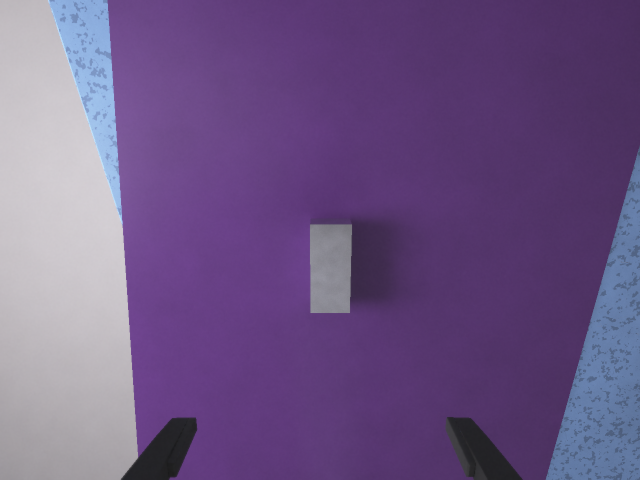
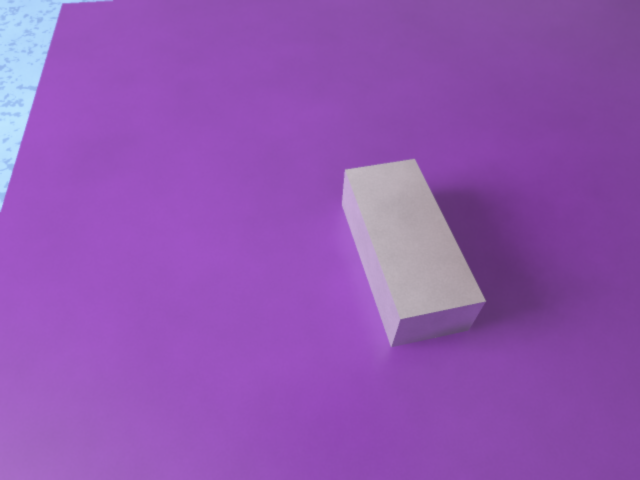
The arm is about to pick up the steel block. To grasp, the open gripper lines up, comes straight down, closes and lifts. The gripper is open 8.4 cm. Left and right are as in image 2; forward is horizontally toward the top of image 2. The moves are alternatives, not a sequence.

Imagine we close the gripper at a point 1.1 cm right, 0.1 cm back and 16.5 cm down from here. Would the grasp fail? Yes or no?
Yes

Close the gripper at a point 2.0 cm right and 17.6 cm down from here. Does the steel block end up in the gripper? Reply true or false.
true

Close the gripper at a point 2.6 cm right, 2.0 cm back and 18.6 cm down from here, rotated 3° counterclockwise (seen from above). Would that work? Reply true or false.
true

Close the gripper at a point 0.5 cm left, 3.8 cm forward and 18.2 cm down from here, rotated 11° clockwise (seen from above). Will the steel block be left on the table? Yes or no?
Yes

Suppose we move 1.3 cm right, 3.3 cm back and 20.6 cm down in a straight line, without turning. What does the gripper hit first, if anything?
The table

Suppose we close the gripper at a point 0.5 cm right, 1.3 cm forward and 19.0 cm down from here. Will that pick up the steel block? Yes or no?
Yes

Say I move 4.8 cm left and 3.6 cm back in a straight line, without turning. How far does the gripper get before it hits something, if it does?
All the way

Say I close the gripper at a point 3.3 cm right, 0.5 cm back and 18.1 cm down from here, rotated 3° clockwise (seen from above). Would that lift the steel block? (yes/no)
yes

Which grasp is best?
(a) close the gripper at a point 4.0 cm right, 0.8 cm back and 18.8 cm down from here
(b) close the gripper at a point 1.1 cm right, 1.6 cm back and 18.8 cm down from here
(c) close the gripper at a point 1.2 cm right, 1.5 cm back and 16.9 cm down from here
(b)

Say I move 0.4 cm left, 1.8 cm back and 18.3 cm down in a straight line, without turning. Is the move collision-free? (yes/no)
yes

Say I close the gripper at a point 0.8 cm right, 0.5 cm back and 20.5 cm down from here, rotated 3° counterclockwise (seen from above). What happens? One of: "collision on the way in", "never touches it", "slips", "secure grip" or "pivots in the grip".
collision on the way in
